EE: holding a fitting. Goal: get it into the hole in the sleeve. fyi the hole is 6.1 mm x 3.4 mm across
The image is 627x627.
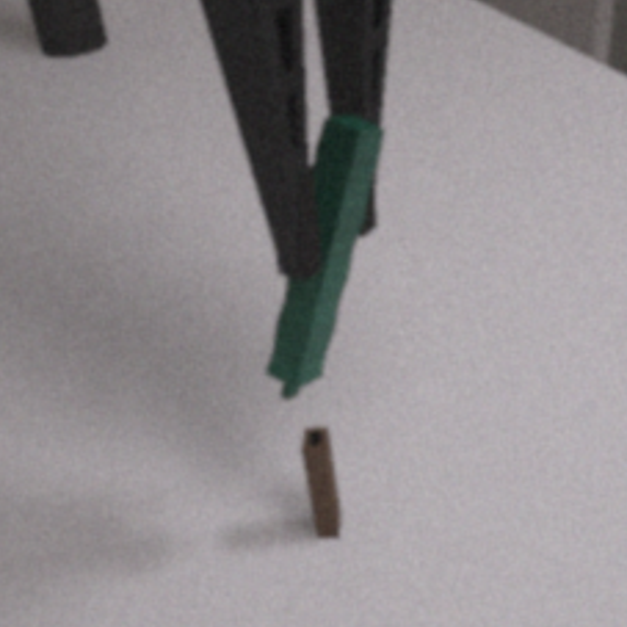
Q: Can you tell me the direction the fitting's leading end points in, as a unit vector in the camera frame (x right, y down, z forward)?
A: [-0.26, 0.80, 0.54]
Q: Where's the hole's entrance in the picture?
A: (314, 438)
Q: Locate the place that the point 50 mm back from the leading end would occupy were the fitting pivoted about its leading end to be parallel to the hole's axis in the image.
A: (250, 187)
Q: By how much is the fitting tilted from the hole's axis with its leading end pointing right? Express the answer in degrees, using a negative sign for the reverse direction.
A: -21
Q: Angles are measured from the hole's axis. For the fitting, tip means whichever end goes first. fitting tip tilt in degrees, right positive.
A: -21
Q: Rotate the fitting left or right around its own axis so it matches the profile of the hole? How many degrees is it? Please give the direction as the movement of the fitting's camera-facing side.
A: Can't tell exactly from this view: somewhere between 8° right and 54° right. I'd look again from closer, or from another side.
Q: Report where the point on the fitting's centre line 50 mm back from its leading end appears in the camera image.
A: (341, 179)
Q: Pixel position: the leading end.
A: (289, 395)
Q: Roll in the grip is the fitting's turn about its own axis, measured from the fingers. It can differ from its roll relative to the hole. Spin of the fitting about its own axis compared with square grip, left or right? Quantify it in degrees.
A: Can't tell exactly from this view: somewhere between 35° left and 11° right. A closer look or another angle would help.
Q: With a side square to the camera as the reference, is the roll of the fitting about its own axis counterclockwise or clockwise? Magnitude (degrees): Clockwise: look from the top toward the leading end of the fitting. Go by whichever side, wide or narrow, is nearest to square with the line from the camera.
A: Can't tell exactly from this view: probably between 44° clockwise and 2° counterclockwise. A closer look or another angle would help.
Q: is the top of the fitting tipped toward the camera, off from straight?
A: no
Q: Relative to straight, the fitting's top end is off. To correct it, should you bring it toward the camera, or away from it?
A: toward
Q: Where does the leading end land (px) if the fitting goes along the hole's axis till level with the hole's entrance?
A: (298, 446)
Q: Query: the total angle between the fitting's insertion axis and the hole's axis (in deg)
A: 22°
